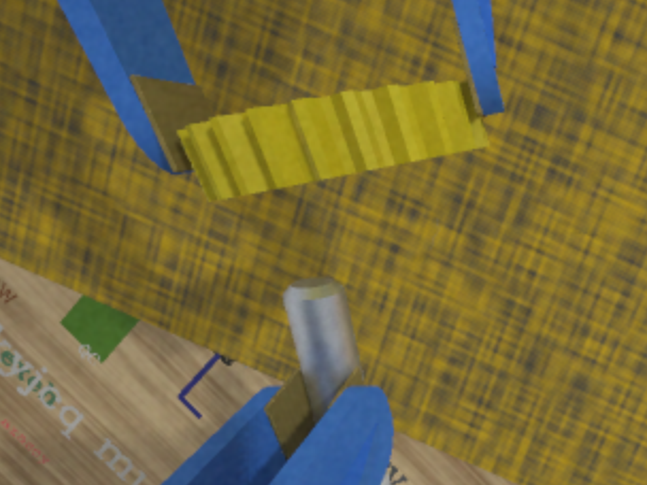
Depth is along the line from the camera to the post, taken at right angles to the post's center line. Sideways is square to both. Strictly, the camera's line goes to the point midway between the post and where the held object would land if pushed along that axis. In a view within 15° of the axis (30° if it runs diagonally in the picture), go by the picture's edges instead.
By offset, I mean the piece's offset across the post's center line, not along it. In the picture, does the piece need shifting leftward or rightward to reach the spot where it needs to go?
It needs shifting leftward.

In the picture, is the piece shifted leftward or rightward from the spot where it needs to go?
It's shifted rightward.

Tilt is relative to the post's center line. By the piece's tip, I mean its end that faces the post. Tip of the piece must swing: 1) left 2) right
1

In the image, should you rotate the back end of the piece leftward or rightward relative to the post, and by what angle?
Rightward, 8.4°

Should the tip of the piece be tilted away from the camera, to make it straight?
Yes

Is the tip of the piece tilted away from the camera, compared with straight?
No
